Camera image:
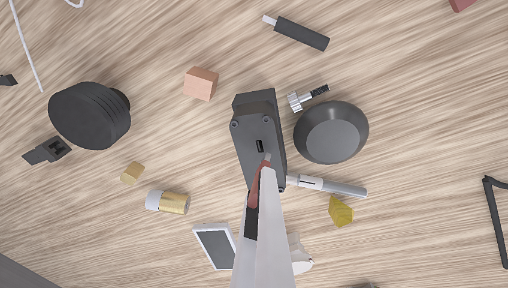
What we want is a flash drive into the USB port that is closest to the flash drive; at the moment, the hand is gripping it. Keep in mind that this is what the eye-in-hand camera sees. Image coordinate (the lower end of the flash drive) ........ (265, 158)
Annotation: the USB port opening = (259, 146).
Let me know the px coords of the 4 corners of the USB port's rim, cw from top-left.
(255, 140), (261, 139), (264, 152), (258, 152)

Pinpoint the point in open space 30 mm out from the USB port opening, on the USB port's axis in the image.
(256, 170)

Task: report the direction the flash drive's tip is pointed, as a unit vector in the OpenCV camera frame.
[0.20, -0.55, 0.81]

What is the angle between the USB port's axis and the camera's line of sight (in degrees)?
34

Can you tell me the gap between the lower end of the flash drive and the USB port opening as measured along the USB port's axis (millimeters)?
6.6

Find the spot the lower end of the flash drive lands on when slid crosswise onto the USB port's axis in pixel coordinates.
(259, 151)

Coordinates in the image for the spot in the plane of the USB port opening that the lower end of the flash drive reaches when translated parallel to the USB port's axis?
(266, 153)

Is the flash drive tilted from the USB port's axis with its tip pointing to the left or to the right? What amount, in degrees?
5° right

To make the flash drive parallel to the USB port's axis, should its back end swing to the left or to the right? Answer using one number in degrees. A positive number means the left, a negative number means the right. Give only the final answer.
-5

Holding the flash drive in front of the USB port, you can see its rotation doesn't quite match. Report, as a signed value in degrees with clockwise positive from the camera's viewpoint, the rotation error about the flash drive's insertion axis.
+36 degrees

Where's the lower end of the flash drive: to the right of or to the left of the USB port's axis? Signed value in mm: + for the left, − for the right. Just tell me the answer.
-6.0

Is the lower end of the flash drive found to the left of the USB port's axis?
No

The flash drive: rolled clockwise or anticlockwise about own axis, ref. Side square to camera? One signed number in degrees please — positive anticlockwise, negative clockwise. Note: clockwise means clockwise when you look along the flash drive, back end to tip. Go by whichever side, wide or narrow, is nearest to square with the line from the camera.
-14

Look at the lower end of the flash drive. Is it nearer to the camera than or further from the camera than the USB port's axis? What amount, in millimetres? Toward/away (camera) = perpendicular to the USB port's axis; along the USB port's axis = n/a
6.0 mm further

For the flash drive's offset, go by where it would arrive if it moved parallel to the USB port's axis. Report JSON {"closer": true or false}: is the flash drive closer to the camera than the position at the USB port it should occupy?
{"closer": false}
